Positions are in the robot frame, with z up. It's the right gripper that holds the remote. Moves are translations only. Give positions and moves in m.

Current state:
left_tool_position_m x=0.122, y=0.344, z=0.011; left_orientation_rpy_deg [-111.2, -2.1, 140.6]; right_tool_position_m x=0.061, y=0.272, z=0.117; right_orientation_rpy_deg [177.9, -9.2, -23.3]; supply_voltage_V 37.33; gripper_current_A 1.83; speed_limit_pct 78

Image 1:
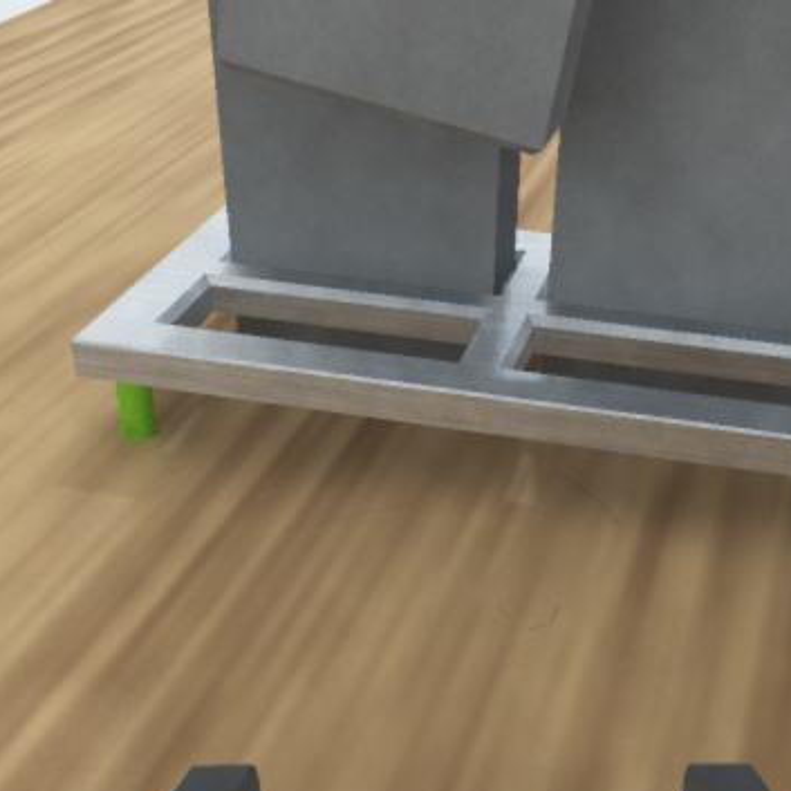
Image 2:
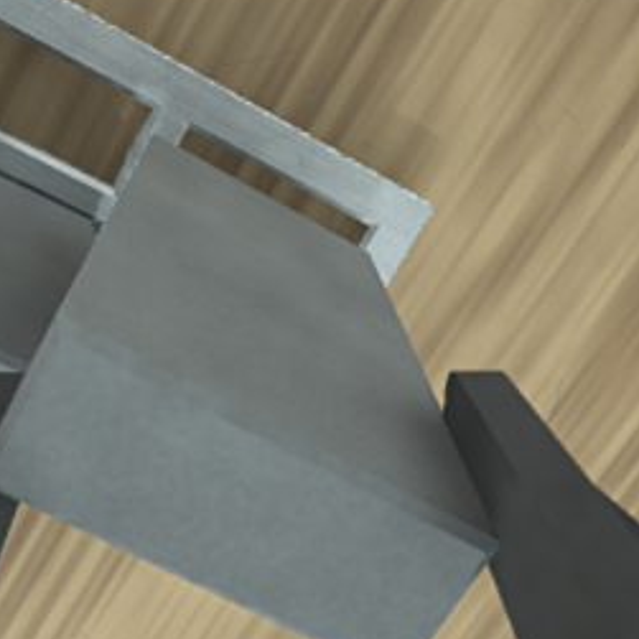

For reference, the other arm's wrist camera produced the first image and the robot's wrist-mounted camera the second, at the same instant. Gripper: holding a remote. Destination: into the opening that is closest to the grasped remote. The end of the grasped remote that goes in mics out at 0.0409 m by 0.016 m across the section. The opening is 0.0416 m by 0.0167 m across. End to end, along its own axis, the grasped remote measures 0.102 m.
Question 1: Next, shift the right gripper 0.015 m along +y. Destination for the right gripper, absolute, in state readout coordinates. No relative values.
x=0.061, y=0.287, z=0.117
